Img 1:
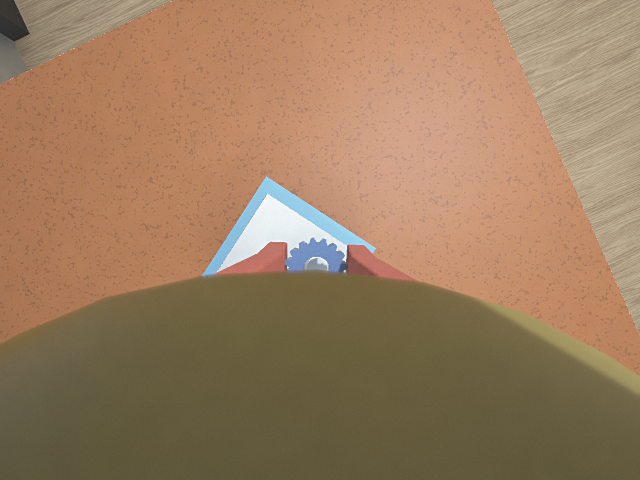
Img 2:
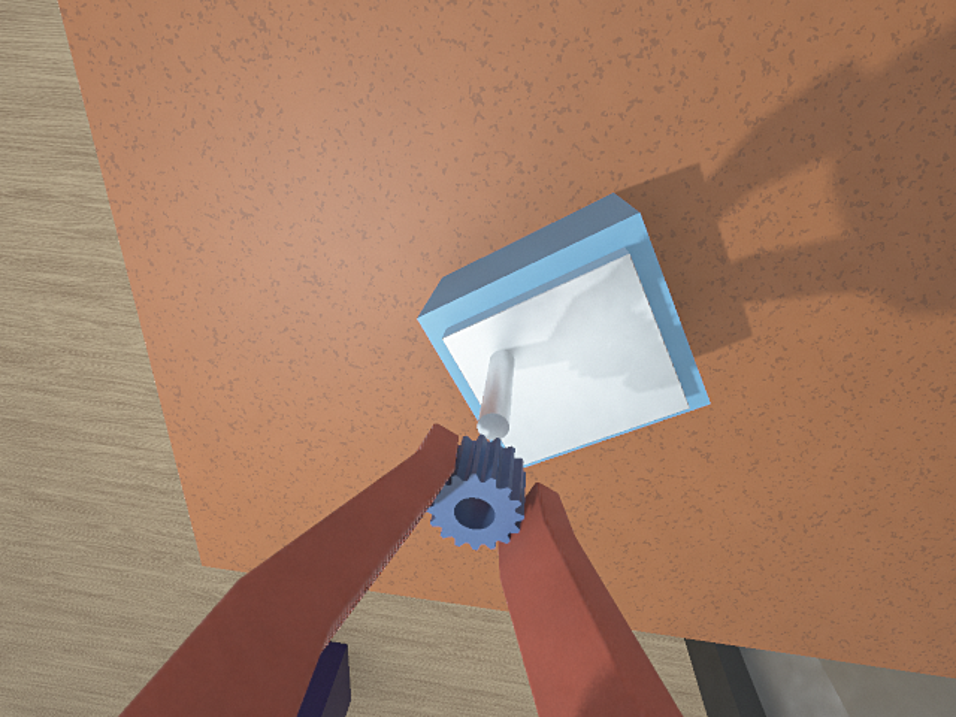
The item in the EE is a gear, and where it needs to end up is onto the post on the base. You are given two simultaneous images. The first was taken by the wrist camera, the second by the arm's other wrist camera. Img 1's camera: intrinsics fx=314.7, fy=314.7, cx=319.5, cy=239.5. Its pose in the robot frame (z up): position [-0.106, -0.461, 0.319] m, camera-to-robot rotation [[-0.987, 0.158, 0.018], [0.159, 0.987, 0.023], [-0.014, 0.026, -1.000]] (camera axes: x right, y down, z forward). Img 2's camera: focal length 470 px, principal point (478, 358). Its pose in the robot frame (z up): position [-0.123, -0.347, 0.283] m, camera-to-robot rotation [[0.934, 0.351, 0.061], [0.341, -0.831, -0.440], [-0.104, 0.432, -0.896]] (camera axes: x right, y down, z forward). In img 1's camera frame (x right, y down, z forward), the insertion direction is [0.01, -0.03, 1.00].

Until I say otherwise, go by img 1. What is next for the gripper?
Move the gear 3.7 mm toward the bottom of the picture. Then slide it straight on.
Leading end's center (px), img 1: (316, 265)
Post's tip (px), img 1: (317, 268)
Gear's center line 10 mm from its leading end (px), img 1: (316, 268)
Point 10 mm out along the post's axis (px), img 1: (316, 270)
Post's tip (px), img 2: (493, 426)
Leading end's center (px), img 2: (482, 470)
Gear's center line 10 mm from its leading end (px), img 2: (478, 491)
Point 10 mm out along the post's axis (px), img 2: (491, 443)
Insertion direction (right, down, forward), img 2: [0.10, -0.43, 0.90]
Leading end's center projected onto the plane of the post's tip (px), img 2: (487, 433)
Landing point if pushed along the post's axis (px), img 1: (317, 261)

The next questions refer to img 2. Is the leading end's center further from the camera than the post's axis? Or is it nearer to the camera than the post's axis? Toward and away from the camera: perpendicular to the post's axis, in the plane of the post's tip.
Further

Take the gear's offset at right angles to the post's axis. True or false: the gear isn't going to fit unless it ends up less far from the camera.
True
